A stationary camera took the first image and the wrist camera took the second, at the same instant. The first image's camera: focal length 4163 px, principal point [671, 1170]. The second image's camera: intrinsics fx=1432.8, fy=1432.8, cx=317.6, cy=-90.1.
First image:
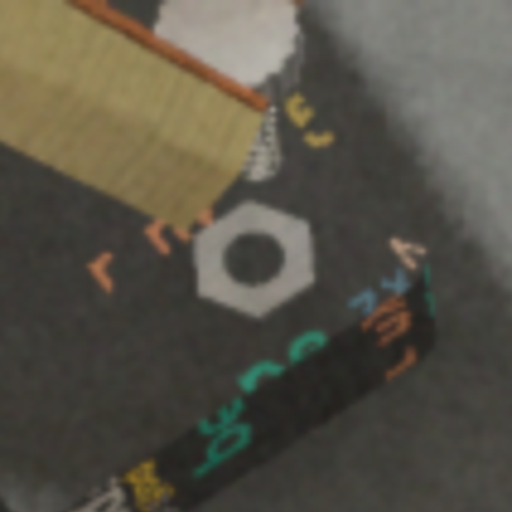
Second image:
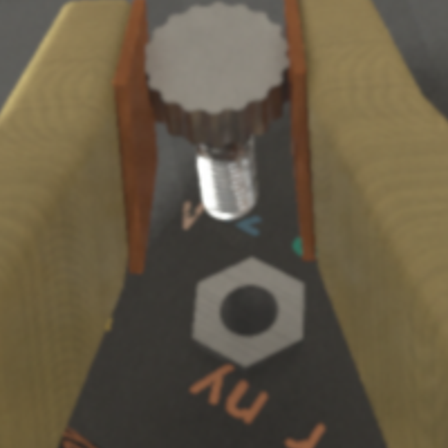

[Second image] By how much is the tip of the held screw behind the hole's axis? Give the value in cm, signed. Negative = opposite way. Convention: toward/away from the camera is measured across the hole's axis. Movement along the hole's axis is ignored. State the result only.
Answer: +0.22
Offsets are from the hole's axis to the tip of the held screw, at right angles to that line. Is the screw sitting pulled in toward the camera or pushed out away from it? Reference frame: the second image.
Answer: Pushed out away from the camera, 2.2 mm.
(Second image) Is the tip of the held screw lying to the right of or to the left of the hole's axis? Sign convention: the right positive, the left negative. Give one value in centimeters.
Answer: -0.10
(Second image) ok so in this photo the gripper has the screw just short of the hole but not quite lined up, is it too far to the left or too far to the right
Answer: too far to the left
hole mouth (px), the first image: [253, 258]
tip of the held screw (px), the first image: [254, 157]
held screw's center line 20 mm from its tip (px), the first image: [229, 44]
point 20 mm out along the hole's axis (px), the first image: [230, 154]
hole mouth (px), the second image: [249, 310]
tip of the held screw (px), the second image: [229, 197]
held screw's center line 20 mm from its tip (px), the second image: [218, 73]
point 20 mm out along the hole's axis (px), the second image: [239, 206]
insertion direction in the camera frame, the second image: [0.02, 0.74, 0.67]
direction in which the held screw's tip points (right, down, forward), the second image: [0.02, 0.74, 0.67]
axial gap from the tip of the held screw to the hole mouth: 1.88 cm
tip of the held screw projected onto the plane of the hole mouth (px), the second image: [239, 294]
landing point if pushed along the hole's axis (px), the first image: [276, 255]
